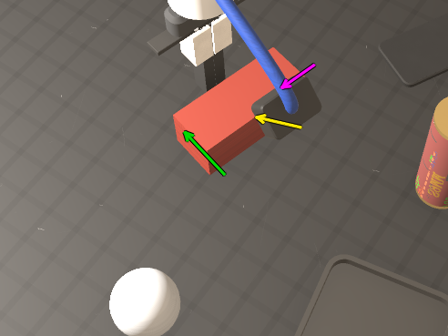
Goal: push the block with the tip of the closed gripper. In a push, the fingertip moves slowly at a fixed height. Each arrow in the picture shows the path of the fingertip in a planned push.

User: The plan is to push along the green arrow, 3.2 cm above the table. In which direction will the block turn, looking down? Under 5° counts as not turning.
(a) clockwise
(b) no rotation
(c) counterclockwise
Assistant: a
